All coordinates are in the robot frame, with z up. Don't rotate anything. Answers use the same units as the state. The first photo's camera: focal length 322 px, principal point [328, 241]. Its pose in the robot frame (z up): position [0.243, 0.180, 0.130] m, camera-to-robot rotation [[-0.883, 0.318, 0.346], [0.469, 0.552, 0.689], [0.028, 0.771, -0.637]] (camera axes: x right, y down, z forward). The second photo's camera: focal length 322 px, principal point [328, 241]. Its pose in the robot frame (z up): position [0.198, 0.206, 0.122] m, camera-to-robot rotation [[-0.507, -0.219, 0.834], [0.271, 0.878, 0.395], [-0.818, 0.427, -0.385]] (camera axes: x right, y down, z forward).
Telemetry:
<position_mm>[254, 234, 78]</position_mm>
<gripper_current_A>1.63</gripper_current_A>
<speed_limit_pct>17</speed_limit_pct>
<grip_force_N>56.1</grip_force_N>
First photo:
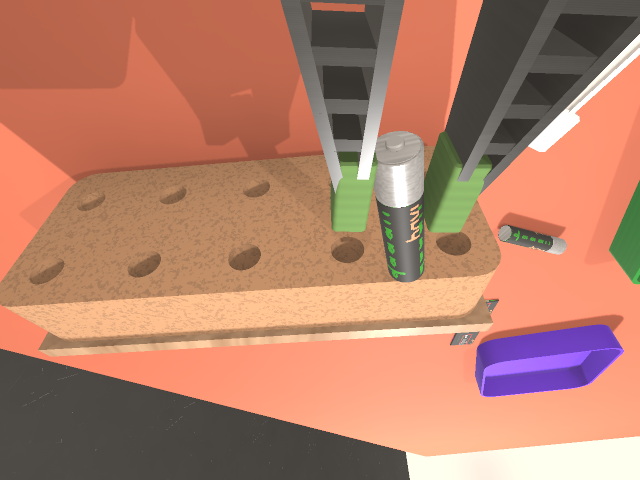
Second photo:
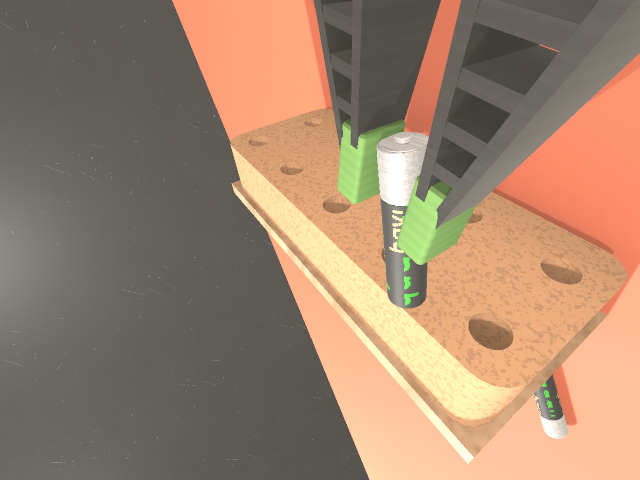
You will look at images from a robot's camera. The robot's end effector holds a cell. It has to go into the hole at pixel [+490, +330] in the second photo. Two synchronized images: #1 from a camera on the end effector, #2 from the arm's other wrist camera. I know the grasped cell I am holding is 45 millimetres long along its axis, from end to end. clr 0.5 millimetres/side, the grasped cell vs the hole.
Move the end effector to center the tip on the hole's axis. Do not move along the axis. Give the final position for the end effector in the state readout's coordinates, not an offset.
[237, 242, 64]
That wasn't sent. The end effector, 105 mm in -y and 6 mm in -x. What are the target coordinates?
[248, 129, 78]
